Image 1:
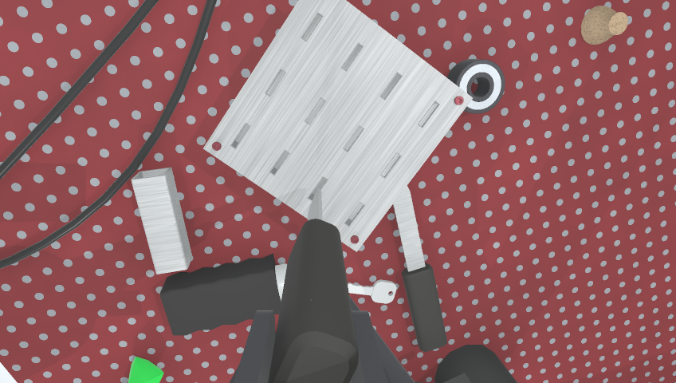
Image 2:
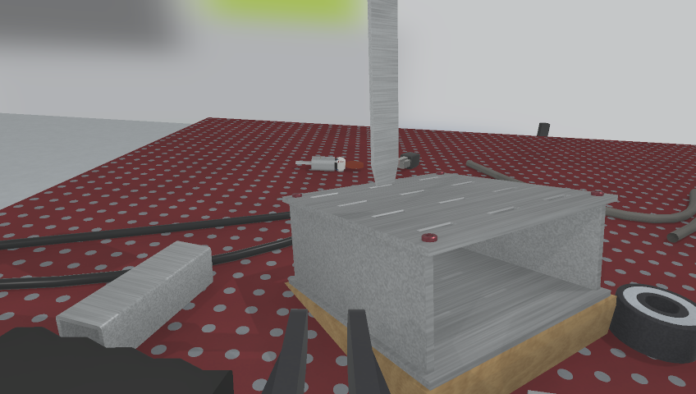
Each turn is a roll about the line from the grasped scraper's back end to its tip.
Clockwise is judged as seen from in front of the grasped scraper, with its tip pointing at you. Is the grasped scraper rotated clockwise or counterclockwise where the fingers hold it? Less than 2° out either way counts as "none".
counterclockwise

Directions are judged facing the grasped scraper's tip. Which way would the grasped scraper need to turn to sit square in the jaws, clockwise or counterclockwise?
clockwise

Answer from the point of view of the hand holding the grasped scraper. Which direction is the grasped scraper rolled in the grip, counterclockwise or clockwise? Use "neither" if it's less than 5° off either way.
clockwise

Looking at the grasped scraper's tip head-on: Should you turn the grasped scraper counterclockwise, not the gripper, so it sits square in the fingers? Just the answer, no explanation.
no
